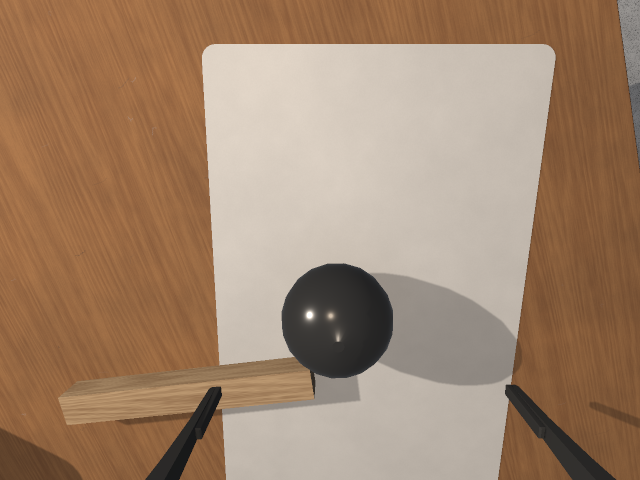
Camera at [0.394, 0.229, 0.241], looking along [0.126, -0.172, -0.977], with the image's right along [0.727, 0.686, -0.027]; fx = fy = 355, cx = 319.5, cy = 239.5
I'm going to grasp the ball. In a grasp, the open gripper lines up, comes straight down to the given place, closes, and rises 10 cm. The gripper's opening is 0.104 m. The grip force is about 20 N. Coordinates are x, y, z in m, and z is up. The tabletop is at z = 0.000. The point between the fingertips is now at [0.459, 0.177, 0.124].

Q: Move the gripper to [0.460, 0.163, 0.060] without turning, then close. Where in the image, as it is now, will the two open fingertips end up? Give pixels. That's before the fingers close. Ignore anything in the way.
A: [240, 335] and [428, 332]

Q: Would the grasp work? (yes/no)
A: no

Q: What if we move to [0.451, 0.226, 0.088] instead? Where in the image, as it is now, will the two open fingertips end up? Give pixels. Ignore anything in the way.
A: [301, 260] and [538, 255]

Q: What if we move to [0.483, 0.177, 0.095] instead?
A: [279, 382] and [508, 381]

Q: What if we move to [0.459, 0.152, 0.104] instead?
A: [199, 397] and [436, 396]

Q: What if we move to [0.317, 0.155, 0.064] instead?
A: [12, 167] and [218, 161]
